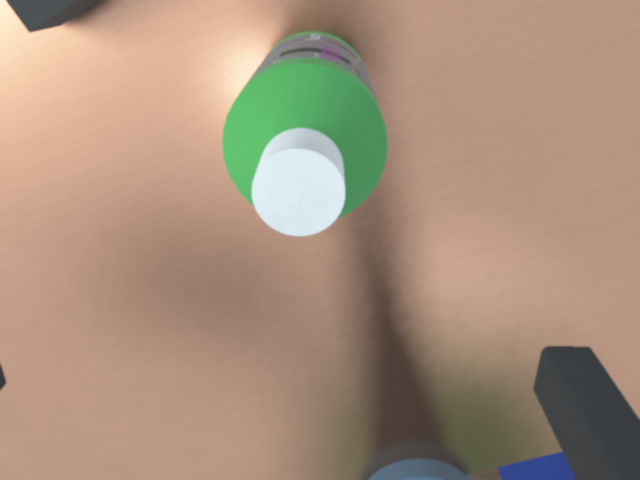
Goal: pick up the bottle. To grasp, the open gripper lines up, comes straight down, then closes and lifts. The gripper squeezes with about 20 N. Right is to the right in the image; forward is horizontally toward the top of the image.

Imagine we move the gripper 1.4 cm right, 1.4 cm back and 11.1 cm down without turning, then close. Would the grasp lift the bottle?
No

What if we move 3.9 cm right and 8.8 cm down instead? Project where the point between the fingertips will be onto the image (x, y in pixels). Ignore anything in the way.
[421, 183]

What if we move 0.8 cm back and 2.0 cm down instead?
[278, 332]

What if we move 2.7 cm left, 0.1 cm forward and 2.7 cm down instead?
[153, 276]

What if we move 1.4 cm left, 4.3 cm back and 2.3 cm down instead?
[227, 449]

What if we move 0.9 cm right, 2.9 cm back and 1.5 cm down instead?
[320, 427]

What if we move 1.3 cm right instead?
[346, 365]

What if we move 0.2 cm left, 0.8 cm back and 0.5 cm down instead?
[259, 379]

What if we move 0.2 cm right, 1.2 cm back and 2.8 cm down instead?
[290, 328]
